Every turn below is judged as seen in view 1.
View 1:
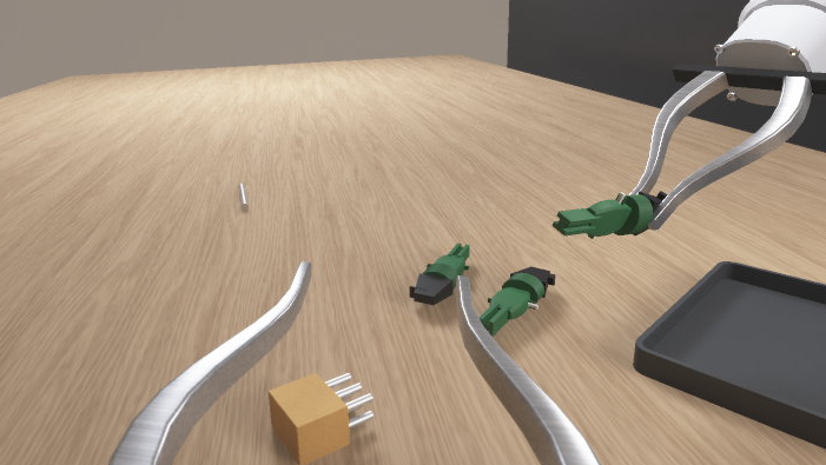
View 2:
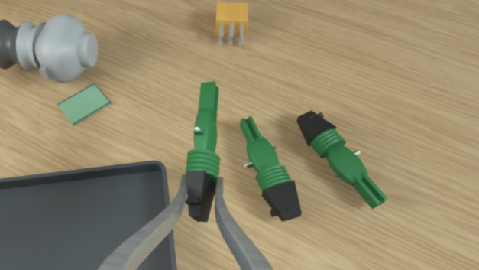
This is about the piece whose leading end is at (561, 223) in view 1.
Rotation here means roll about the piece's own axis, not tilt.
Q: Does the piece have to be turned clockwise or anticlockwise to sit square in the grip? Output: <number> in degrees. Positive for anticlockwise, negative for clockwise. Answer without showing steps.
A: 19

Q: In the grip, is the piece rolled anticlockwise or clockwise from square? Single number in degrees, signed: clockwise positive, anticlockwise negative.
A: 19
